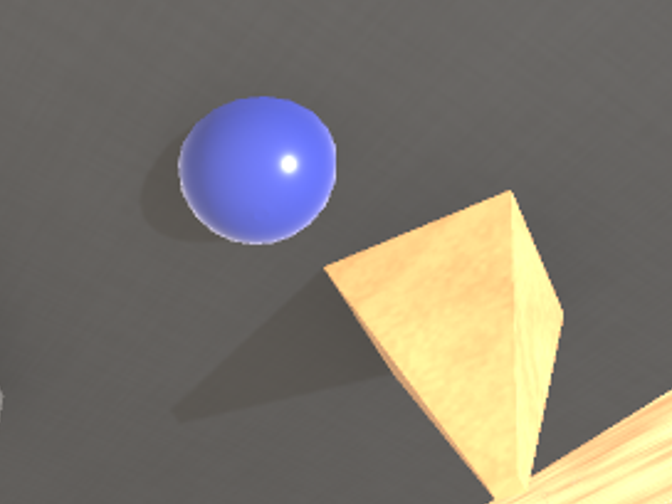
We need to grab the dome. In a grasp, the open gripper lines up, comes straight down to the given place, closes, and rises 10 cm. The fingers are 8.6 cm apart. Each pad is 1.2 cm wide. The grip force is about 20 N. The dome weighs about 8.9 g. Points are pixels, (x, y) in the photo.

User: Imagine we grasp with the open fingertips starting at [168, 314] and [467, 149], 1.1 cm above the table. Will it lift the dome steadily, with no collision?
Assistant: No.
